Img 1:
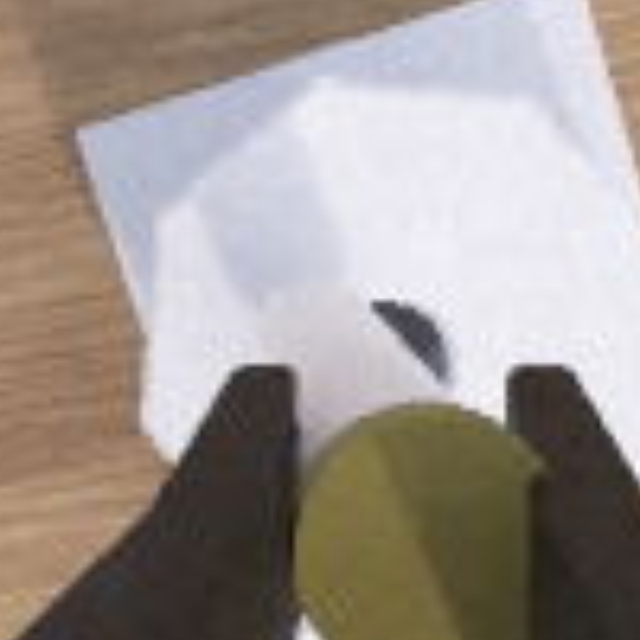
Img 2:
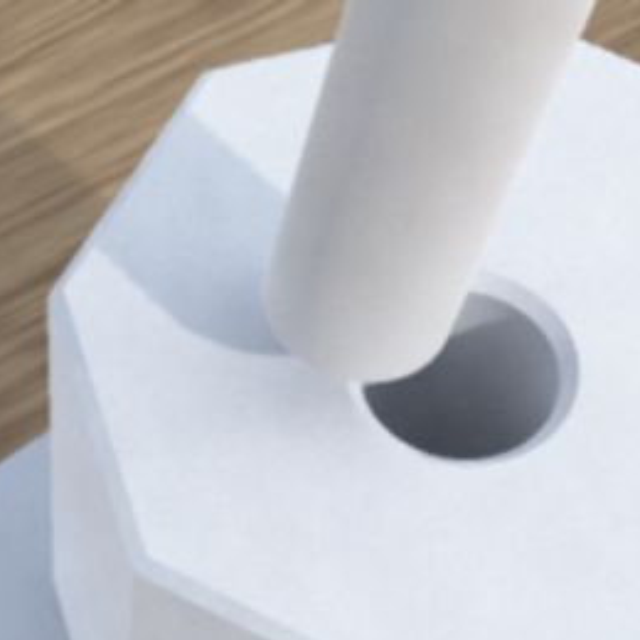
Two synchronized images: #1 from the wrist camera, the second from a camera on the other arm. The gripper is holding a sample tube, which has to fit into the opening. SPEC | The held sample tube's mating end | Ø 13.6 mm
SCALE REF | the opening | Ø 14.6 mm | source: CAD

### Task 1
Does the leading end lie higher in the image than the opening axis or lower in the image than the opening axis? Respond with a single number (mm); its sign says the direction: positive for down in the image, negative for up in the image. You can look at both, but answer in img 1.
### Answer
-4
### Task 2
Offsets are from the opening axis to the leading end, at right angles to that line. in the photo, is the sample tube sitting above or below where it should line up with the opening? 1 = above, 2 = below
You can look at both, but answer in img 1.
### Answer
1
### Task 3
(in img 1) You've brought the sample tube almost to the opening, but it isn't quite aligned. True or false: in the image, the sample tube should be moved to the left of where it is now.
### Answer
False
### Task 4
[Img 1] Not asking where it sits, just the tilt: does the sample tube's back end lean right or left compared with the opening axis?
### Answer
right
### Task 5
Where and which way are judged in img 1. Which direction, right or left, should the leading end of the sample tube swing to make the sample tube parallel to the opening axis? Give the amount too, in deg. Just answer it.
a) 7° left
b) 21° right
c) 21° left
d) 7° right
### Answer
d
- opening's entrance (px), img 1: x=384, y=366
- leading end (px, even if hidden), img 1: x=315, y=337
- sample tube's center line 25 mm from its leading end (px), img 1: x=332, y=368
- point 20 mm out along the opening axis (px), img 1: x=381, y=393
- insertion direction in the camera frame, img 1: [0.00, -0.17, 0.98]
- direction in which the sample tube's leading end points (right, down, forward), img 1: [-0.11, -0.17, 0.98]
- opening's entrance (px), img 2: x=461, y=364
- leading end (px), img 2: x=353, y=311
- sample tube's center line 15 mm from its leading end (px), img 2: x=405, y=169
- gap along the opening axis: 5 mm
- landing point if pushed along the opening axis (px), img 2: x=345, y=351
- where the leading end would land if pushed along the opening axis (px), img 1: x=318, y=331
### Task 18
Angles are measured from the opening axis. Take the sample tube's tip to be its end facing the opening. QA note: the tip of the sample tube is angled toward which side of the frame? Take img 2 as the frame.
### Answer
Left
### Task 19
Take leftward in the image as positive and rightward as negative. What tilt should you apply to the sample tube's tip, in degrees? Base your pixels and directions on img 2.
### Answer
-5°
